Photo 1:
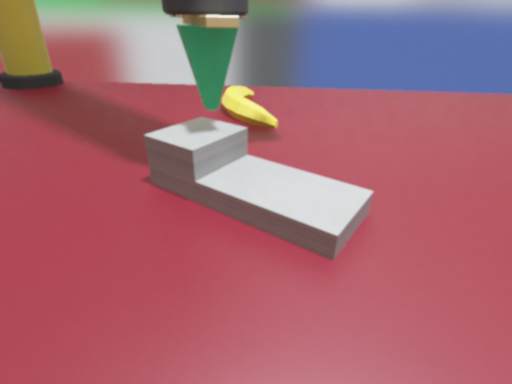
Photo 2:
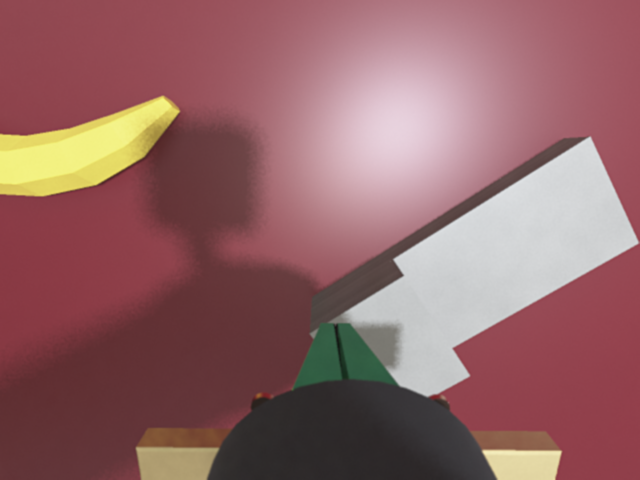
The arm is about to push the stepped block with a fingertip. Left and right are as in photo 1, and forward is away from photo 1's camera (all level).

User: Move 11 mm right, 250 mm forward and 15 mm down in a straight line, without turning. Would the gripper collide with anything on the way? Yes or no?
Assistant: No
